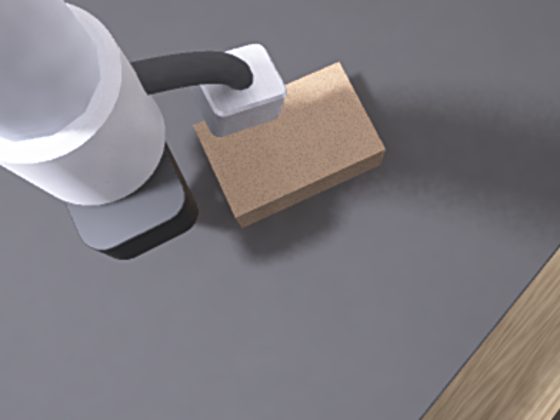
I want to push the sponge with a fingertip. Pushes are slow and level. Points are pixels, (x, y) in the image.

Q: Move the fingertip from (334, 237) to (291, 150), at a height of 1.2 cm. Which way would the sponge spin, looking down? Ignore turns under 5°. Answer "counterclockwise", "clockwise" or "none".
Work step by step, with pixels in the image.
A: In the image, it goes mostly up.
The center of mass is at (290, 145).
The push's line passes through the center of mass.
Pushing up, through the center of mass, slides it with almost no turn.
Answer: none
